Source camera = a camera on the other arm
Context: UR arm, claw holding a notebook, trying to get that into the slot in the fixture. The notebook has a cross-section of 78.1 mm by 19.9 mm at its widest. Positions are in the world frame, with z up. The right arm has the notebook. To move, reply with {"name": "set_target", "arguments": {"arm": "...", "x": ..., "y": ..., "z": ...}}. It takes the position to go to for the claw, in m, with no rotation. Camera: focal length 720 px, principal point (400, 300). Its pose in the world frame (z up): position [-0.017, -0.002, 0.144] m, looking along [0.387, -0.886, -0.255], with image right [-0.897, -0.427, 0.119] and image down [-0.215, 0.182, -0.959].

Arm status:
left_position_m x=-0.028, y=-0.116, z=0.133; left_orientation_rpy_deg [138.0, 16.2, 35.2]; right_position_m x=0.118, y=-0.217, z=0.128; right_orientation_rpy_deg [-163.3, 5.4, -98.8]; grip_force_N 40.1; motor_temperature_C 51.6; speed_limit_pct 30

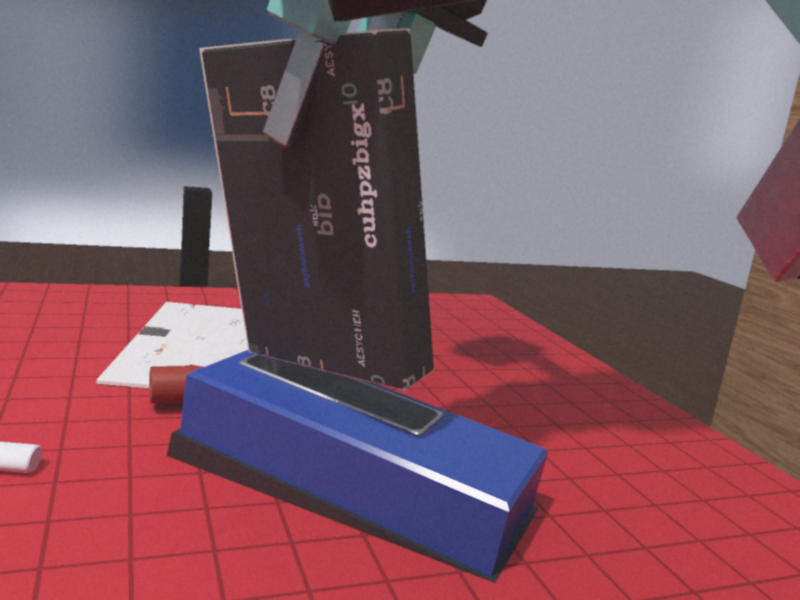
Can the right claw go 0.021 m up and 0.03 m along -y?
{"name": "set_target", "arguments": {"arm": "right", "x": 0.118, "y": -0.247, "z": 0.149}}
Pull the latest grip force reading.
40.1 N
